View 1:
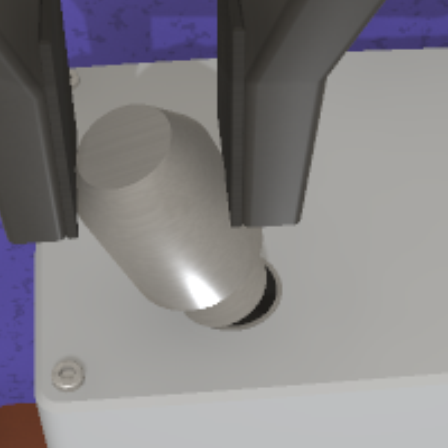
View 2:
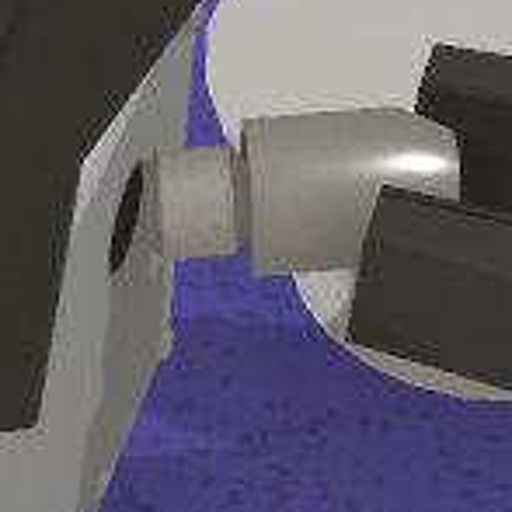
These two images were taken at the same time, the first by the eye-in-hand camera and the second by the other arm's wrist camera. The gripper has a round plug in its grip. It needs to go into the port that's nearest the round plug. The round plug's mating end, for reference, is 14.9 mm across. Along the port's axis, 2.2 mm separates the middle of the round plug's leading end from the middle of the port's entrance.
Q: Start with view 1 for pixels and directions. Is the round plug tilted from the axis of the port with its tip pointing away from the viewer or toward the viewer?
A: Away

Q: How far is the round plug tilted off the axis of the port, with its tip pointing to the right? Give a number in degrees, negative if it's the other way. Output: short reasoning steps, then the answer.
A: Tip at [226, 291]
30 mm back along its center line: [155, 191]
If it were straight, that would be at [227, 162]
The difference has a component of 71.2 px to the left
At about 7.09 px/mm, that's 71.2 / 7.09 = 10.0 mm
Its rear end leans asin(10.0 / 30) = 19° that way, so its tip points to the right
=> 19

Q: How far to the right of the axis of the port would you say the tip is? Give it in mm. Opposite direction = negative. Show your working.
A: Tip at [226, 291], port at [230, 288]
Gap along the axis ≈ 2.2 mm
Pushed straight in, it lands at [226, 299]
Its miss has a component of 3.7 px to the left
Scale that way ≈ 6.14 px/mm
Offset = 3.7 / 6.14 = 0.6 mm
=> -0.6

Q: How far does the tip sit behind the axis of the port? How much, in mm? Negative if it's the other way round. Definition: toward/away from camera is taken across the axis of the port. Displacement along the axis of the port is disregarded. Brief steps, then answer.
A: View 1: tip at [226, 291], port at [230, 288]
View 2: tip at [144, 207], port at [126, 219]
Let g be the gap along the axis, d the offset away from view 1's camera, and s the offset to the right in view 1
s ≈ -0.6 mm
In view 1 it looks -0.5 mm out along the axis: 0.61 g + 0.79 d = -0.5
In view 2 it looks 1.9 mm out along the axis: 0.98 g + 0.12 d - 0.15 s = 1.9
Solving: g = 2.1 mm, d = -2.3 mm
=> -2.3
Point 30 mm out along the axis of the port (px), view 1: [231, 161]
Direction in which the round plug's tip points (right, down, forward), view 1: [0.33, 0.45, 0.83]
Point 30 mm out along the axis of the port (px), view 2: [339, 270]
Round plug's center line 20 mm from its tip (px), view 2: [291, 194]
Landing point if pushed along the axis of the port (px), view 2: [129, 203]
